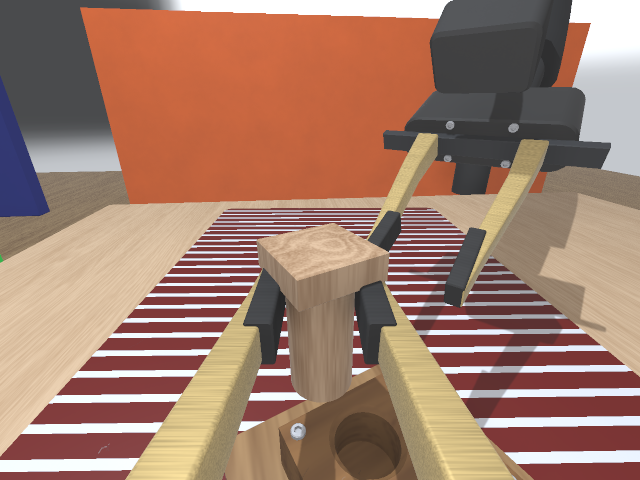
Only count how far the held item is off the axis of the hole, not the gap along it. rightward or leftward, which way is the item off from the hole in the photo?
leftward
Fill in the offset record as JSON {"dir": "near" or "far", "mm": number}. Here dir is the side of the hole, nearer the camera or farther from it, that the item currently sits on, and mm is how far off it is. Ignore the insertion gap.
{"dir": "far", "mm": 5.5}
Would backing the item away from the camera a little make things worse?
Yes
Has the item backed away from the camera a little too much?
Yes
